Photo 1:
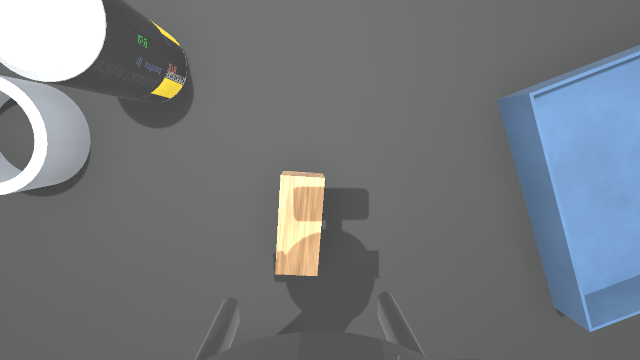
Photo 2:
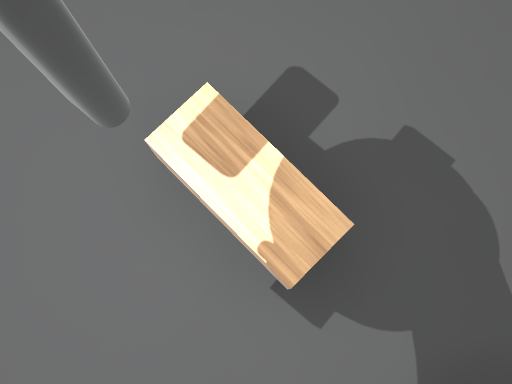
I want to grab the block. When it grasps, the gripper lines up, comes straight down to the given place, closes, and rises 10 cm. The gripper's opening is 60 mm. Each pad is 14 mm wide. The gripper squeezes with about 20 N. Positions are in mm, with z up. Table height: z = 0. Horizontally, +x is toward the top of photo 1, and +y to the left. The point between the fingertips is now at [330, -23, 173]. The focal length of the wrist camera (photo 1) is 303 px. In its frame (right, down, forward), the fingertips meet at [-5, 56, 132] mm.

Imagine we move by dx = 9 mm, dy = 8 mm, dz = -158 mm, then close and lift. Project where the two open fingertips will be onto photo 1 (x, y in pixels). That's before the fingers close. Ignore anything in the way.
[266, 206] and [330, 204]

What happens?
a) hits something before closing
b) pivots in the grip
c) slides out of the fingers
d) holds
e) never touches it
d

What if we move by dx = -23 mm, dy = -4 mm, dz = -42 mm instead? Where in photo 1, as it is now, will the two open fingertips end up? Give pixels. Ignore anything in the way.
[263, 305] and [366, 301]
